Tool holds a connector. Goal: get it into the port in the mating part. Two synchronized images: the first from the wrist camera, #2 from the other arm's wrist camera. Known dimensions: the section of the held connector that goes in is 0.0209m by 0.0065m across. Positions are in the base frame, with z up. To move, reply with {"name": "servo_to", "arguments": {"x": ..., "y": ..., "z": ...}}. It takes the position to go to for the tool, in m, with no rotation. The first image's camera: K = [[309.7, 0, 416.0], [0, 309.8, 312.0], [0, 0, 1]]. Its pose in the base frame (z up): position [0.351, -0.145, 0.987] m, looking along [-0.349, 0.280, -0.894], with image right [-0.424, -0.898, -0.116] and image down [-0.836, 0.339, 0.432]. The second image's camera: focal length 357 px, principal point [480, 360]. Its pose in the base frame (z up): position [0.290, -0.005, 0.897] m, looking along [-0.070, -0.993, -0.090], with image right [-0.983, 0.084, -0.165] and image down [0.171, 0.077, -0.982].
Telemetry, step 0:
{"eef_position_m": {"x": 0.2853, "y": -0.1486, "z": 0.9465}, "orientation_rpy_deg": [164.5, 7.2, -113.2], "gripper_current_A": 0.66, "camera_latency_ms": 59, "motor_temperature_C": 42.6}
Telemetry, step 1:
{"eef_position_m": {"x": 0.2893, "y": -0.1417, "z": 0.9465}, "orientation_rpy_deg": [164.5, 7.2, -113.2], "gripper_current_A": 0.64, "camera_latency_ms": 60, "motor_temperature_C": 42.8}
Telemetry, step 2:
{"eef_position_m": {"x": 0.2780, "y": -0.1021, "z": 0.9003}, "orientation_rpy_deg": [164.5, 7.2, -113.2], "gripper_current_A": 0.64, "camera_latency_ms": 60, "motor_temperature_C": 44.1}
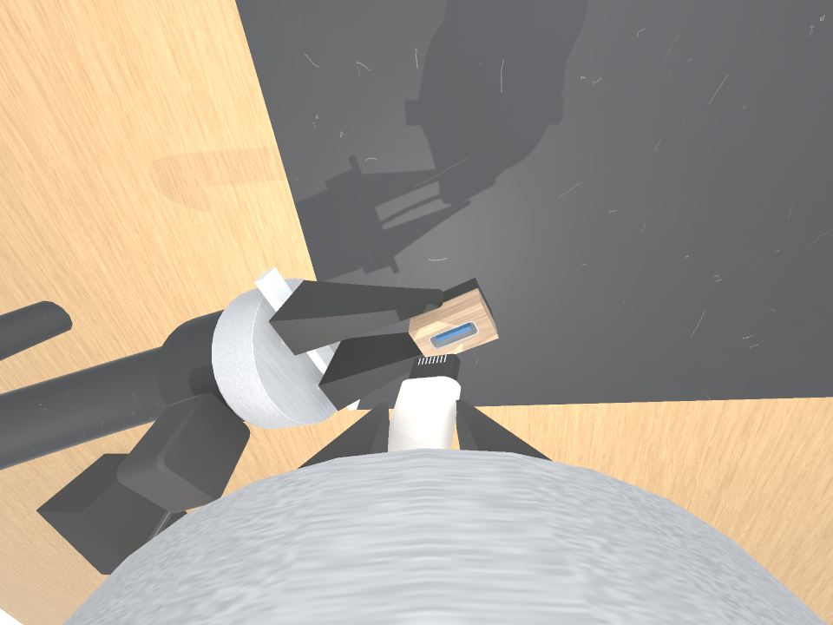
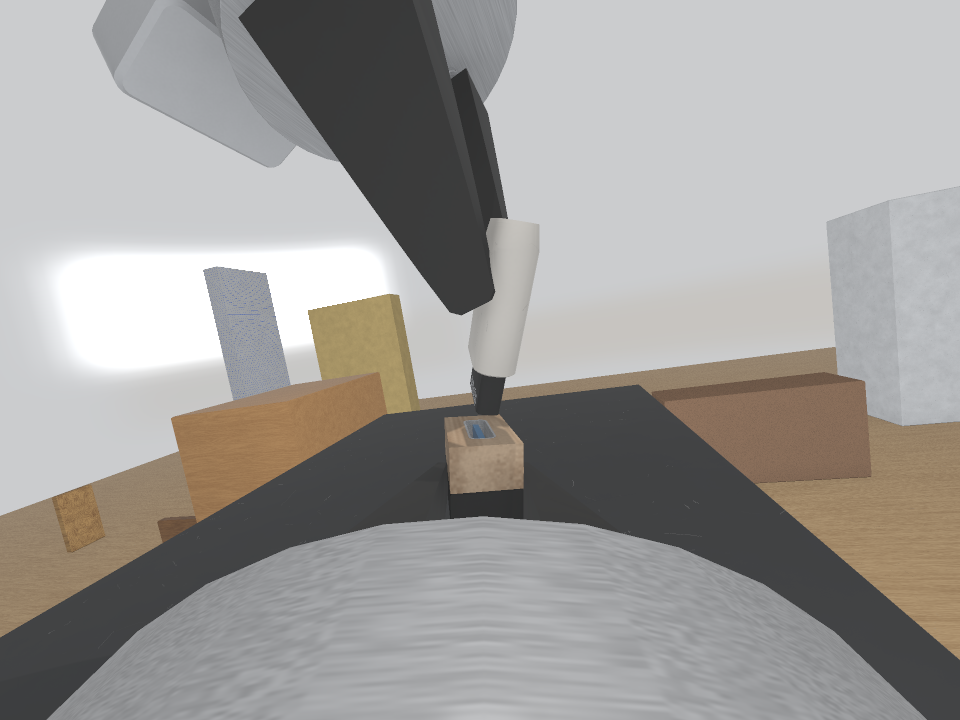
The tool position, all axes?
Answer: {"x": 0.2780, "y": -0.1021, "z": 0.9003}

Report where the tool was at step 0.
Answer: {"x": 0.2853, "y": -0.1486, "z": 0.9465}

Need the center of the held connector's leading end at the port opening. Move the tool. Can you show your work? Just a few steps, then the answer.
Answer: Now at {"x": 0.2780, "y": -0.1021, "z": 0.9003}
Move by {"x": 0.0026, "y": -0.0087, "z": -0.0113}
x: 0.2780 + 0.0026 = 0.2806
y: -0.1021 - 0.0087 = -0.1108
z: 0.9003 - 0.0113 = 0.8890
So: {"name": "servo_to", "arguments": {"x": 0.2806, "y": -0.1108, "z": 0.8890}}

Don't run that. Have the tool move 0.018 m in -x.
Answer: {"name": "servo_to", "arguments": {"x": 0.2600, "y": -0.1021, "z": 0.9003}}
